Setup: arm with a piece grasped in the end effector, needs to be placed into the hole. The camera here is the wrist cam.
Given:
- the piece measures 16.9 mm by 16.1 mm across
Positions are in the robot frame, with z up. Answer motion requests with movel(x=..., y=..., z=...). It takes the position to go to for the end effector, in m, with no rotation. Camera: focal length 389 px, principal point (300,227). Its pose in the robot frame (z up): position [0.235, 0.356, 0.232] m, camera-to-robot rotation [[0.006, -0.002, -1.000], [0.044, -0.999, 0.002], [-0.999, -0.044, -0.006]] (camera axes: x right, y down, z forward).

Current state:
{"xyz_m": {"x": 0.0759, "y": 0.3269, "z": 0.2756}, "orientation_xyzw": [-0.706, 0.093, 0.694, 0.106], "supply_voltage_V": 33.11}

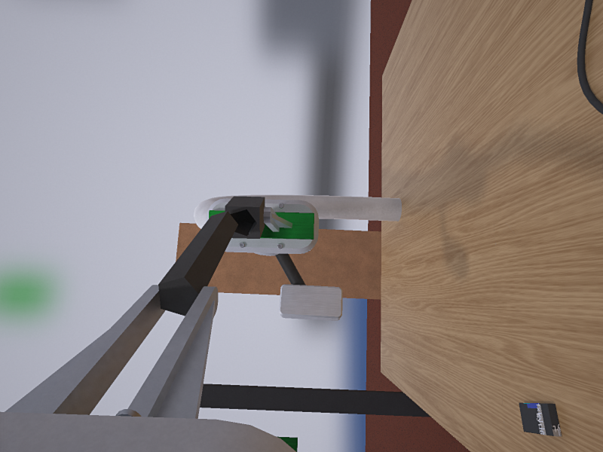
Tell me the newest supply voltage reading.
33.11 V

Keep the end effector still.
movel(x=0.0759, y=0.3269, z=0.2756)

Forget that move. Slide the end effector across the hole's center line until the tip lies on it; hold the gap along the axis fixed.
movel(x=0.0759, y=0.3265, z=0.2652)
